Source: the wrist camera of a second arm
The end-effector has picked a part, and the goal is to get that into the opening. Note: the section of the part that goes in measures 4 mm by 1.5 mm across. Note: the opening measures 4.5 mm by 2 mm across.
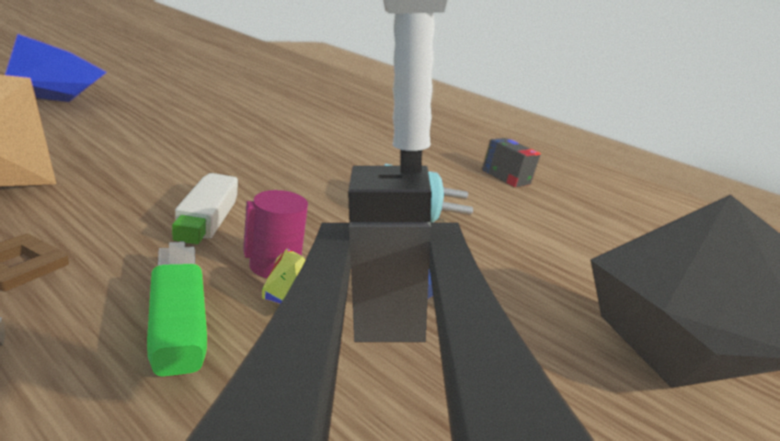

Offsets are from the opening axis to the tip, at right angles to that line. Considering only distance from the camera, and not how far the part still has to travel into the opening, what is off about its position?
It is too far from the camera
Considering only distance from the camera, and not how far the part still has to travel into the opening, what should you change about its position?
Move it closer to the camera
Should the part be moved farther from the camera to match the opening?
No
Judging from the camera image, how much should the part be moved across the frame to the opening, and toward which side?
4 mm toward the left
